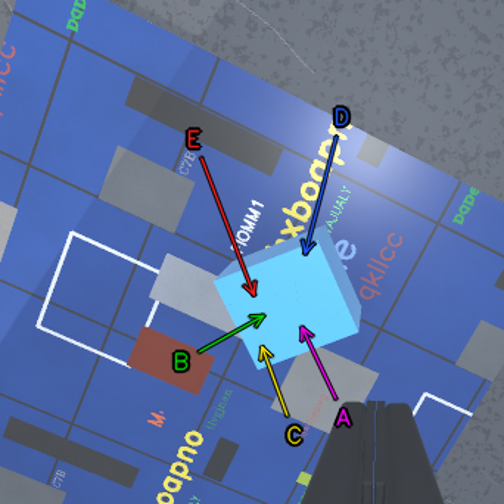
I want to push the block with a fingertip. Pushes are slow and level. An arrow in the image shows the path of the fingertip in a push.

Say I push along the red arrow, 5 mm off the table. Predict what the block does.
It slides, and turns counterclockwise by about 40° (seen from above).

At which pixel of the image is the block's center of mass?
(292, 295)

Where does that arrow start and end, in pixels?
From (201, 157) to (253, 294)
